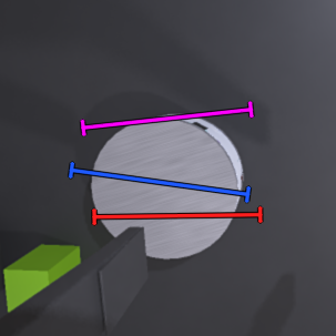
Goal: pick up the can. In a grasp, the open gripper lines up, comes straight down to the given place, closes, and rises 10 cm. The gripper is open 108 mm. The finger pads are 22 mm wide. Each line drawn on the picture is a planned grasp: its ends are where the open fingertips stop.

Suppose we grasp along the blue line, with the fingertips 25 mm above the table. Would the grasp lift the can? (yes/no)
yes
